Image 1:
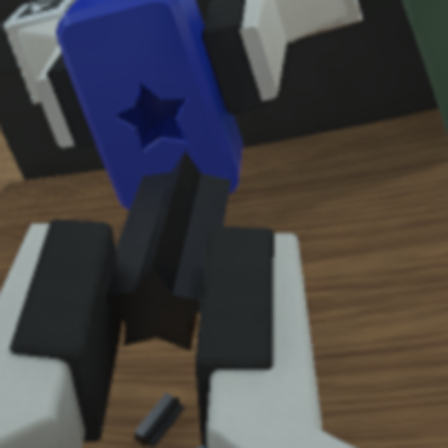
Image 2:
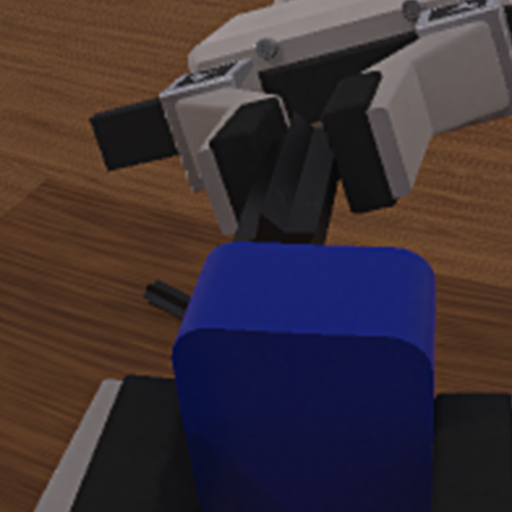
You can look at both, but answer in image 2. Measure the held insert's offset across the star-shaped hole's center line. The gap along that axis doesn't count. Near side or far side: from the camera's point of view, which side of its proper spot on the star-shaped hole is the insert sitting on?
Far side
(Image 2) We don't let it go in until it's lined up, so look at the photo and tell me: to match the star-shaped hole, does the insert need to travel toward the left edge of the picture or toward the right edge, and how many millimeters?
Toward the right edge, 9.5 mm
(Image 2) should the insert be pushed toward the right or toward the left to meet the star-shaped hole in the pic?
toward the right
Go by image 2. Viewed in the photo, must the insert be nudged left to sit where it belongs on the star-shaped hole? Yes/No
No
